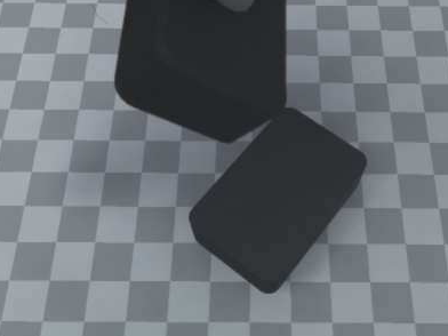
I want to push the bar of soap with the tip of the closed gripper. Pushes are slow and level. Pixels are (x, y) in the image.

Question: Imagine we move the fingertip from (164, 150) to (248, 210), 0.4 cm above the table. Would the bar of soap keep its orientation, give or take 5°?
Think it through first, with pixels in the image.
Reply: In the image, it goes mostly right.
The center of mass is at (279, 197). Projected to the push's height, it's at (278, 203).
The push's line passes below the center of mass.
Pushing right, below the center of mass, turns it counterclockwise.
Answer: No.
